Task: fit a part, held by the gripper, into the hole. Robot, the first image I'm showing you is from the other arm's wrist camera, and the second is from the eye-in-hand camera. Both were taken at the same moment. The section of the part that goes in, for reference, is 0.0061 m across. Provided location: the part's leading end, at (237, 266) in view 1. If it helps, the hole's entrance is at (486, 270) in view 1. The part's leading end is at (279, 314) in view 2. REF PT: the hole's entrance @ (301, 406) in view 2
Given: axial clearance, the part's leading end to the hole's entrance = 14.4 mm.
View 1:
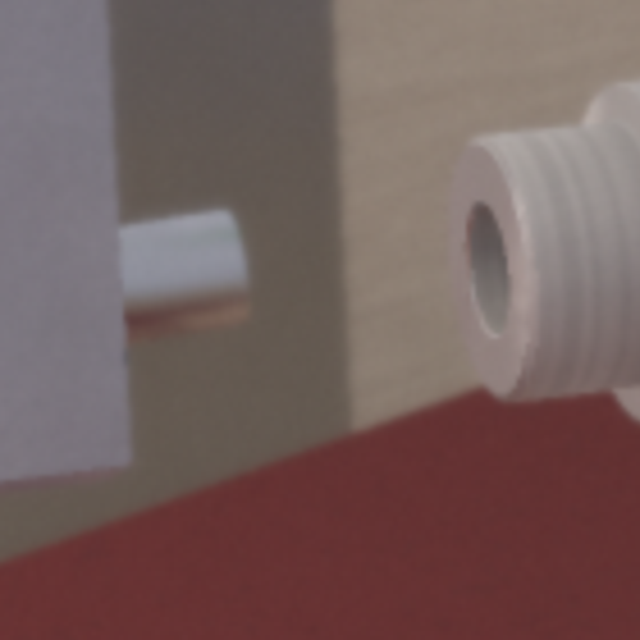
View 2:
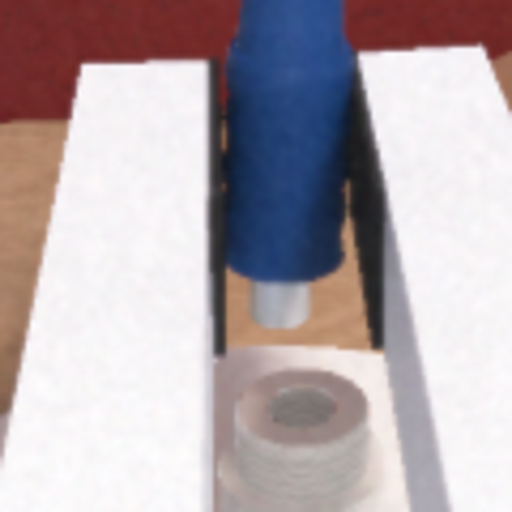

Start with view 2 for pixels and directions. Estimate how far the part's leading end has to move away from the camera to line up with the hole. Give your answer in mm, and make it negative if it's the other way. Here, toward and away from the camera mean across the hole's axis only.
3
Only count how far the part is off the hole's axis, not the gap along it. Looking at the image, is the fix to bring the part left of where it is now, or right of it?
The fix is to bring it right.
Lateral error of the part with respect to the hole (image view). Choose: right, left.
Left
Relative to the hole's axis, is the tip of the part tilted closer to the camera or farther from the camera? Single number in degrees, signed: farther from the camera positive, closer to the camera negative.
-4
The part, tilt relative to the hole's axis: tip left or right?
Left
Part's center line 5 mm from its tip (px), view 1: (143, 282)
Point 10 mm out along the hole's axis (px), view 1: (308, 291)
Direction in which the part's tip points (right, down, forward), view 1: [0.96, -0.18, 0.19]
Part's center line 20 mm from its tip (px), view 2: (287, 137)
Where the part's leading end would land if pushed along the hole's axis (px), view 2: (281, 421)
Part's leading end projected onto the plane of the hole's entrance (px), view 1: (499, 236)
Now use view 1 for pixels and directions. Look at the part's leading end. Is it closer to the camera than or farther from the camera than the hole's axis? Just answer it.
Closer
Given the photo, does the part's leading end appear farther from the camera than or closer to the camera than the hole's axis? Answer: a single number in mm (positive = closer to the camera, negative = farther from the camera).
3
